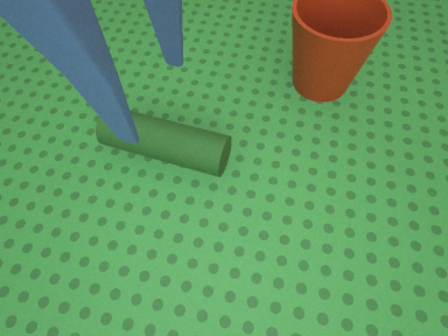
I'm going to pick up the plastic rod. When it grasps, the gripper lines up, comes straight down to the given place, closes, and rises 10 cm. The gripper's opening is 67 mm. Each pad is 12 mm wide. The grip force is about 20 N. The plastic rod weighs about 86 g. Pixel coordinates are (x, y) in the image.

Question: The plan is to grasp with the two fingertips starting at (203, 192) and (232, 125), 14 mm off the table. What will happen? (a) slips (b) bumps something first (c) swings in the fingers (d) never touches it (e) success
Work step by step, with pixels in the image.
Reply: Way in: clear.
The fingers overlap it by 21 mm from their tips.
Width at the pads: 33 mm
Once gripped, the pads press on it head-on.
Weight: about 86 g
Center of mass: (164, 140), 49 mm horizontally from the middle of where it's gripped
The pads can hold that.
Answer: e
